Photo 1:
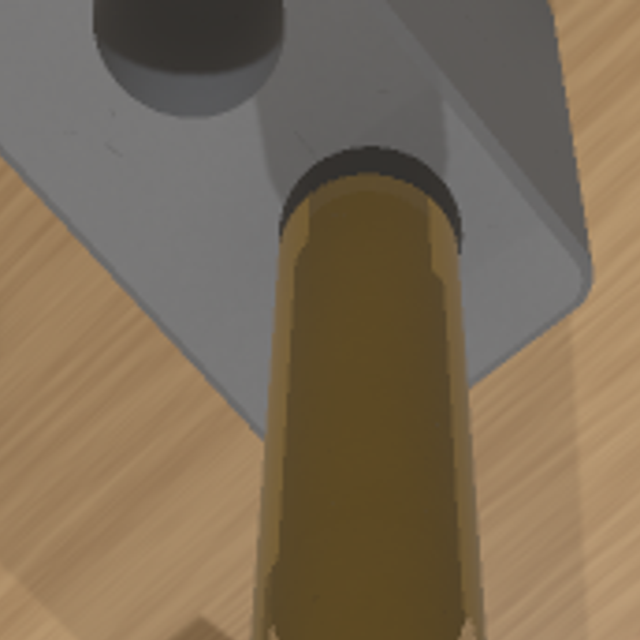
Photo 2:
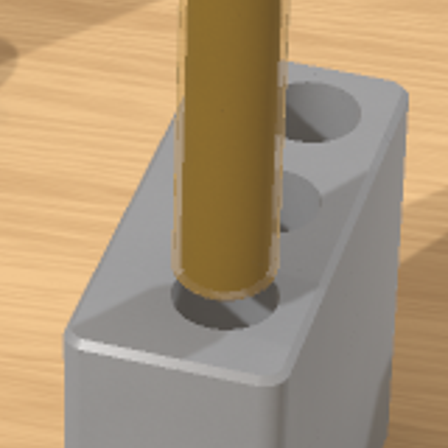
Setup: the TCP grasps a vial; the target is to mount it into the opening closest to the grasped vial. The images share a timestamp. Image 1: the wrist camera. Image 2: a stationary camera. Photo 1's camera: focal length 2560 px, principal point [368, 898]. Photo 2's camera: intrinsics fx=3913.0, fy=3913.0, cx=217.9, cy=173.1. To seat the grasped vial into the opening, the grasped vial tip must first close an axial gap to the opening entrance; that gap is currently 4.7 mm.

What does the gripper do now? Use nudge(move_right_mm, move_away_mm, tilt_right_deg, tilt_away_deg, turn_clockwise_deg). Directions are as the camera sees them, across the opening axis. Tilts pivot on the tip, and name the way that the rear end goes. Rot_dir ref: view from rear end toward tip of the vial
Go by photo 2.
nudge(0.2, -0.1, 0, 0, 0)
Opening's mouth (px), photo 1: [370, 236]
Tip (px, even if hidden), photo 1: [368, 258]
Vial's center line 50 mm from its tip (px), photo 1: [368, 527]
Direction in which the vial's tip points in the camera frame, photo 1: [0.00, -0.59, 0.81]
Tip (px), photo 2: [224, 270]
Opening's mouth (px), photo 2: [225, 295]
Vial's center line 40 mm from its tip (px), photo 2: [232, 55]
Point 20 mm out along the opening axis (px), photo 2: [228, 190]
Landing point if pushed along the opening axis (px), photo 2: [224, 294]
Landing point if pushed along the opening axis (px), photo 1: [368, 237]
